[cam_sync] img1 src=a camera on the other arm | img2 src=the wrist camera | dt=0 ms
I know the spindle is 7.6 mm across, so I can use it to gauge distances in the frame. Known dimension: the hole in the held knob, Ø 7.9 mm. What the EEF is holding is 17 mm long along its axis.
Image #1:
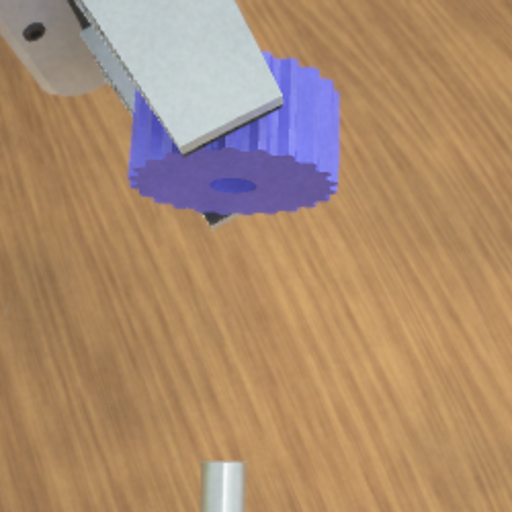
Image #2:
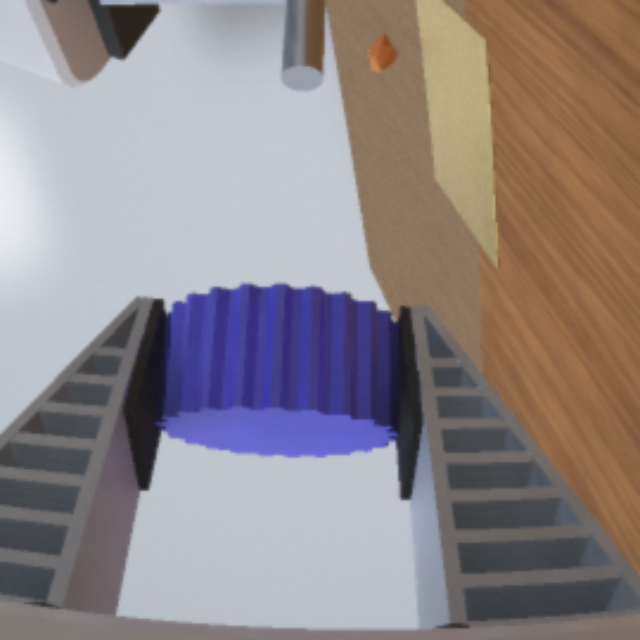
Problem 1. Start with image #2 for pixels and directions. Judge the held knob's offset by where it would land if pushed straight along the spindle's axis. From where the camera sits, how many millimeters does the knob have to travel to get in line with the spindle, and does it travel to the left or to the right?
1.3 mm, to the right
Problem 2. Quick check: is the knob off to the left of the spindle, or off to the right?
It's off to the left.
